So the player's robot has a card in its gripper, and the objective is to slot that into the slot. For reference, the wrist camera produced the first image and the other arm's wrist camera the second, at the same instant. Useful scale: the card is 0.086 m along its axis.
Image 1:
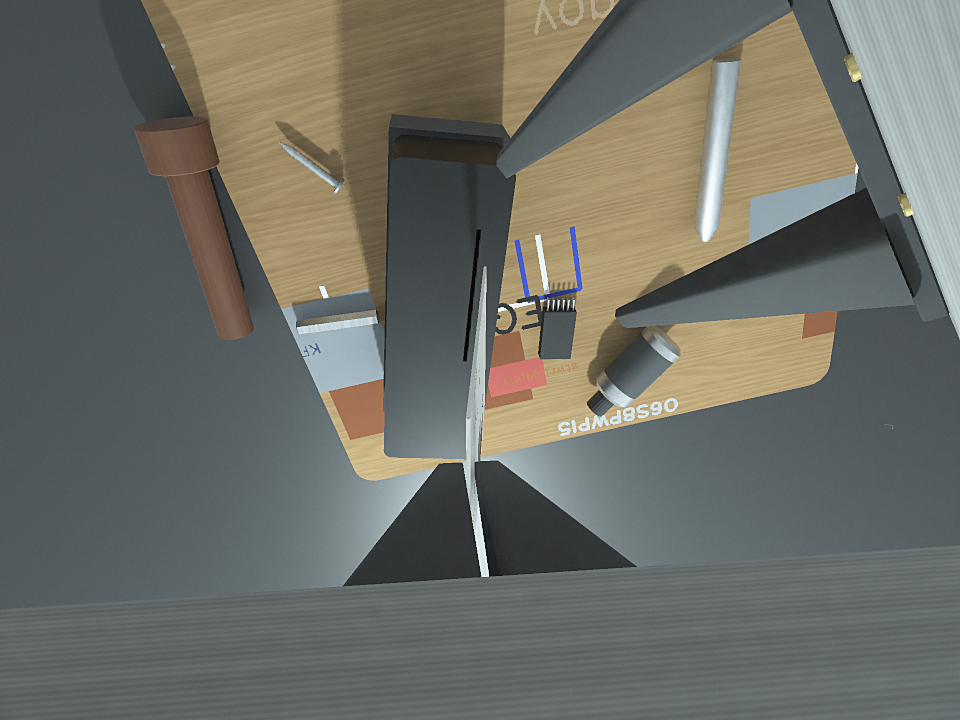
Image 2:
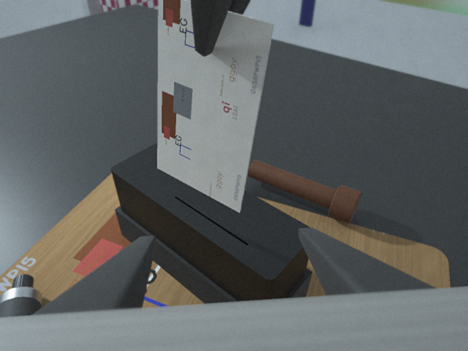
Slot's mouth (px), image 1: [471, 299]
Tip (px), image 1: [484, 339]
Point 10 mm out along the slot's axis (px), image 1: [473, 312]
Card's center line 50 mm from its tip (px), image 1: [476, 423]
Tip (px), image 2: [196, 189]
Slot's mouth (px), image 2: [209, 218]
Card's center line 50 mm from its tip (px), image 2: [204, 97]
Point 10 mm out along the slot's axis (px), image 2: [208, 205]
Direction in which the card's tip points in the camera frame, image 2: [-0.13, 0.82, 0.56]
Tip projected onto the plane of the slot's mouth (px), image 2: [198, 218]
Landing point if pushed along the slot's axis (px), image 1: [479, 311]

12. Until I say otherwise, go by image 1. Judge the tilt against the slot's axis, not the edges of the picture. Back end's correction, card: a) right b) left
a

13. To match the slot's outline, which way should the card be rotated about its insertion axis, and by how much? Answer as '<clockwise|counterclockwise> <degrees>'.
clockwise 5.6

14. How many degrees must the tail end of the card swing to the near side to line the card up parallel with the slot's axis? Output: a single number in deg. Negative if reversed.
-3.7

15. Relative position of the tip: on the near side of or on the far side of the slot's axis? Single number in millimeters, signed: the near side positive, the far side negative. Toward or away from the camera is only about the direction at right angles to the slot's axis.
-5.6

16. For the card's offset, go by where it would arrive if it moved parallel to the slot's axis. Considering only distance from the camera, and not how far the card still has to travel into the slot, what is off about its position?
It is too far from the camera

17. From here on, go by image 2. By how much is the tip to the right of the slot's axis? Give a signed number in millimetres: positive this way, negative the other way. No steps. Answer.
-5.8

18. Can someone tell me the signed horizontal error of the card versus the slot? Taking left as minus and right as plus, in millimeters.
-5.8 mm

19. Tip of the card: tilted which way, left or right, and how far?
6.9° to the left

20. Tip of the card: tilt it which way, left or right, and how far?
6.9° to the right
